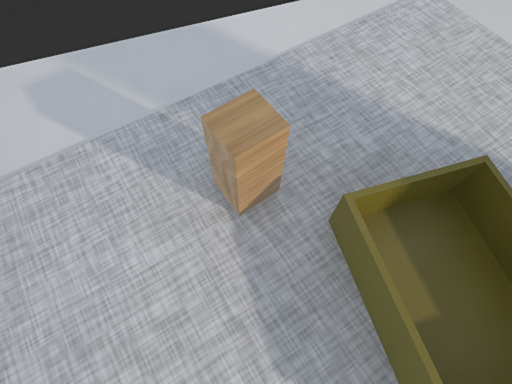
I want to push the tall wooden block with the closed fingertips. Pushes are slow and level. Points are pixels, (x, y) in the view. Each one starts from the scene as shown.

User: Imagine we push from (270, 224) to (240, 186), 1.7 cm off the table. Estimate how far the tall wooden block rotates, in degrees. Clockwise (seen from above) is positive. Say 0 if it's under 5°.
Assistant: 32

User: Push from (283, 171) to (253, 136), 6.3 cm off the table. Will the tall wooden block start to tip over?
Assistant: Yes

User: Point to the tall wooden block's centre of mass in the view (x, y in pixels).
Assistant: (246, 159)
